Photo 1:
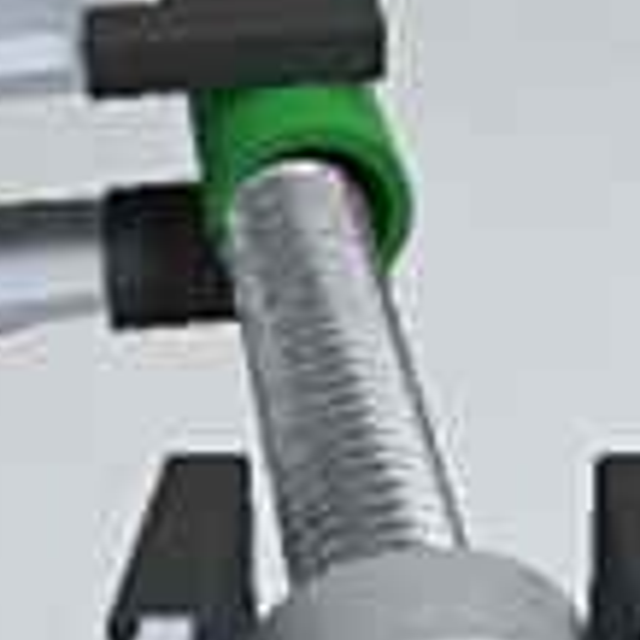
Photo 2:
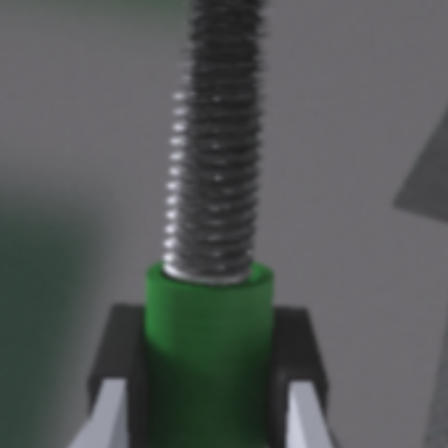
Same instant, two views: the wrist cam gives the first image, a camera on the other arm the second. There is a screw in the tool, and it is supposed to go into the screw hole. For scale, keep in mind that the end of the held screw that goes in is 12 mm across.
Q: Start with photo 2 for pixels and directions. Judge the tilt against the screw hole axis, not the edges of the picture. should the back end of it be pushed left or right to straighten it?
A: left

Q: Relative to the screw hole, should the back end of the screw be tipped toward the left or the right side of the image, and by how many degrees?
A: Toward the left side, 3.0 degrees

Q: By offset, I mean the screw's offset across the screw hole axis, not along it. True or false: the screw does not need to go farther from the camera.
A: False

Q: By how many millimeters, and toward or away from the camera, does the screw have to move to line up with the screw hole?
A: 1.6 mm away from the camera.
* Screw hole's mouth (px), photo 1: (312, 218)
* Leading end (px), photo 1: (293, 220)
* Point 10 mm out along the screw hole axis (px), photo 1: (329, 278)
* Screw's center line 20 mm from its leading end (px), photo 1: (327, 360)
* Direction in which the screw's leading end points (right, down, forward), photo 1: [-0.20, -0.66, 0.73]
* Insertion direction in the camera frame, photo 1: [-0.20, -0.62, 0.76]
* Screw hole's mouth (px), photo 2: (210, 272)
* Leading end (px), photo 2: (208, 272)
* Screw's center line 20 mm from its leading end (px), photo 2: (219, 120)
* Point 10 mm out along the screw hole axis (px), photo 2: (211, 198)
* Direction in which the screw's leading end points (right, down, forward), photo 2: [-0.07, 0.92, 0.38]
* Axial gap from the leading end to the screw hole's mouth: 0.4 mm
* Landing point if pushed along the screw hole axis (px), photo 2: (208, 275)
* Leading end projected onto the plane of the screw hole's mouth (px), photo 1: (292, 218)
